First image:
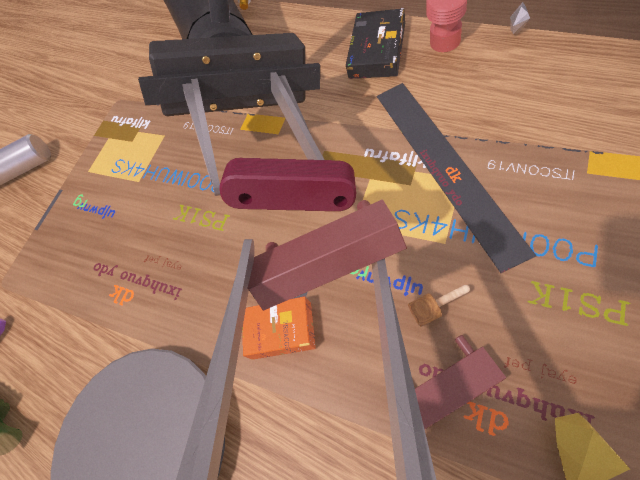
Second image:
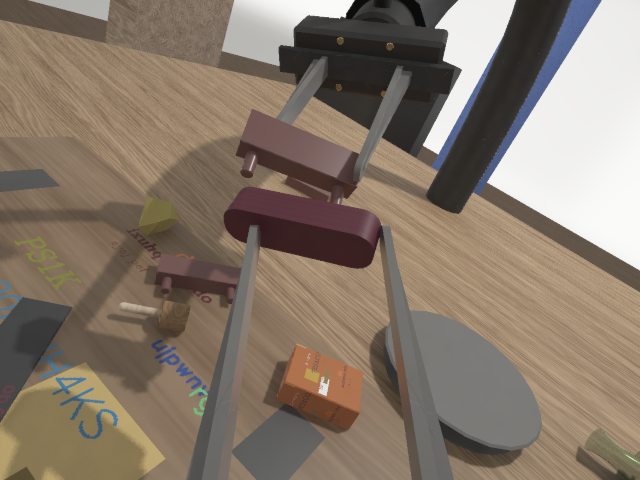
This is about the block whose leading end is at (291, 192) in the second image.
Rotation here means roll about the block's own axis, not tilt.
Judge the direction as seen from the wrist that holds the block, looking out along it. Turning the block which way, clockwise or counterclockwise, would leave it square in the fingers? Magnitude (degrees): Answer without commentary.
25.6 degrees clockwise
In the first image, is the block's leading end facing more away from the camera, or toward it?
Away
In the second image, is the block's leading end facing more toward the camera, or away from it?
Toward
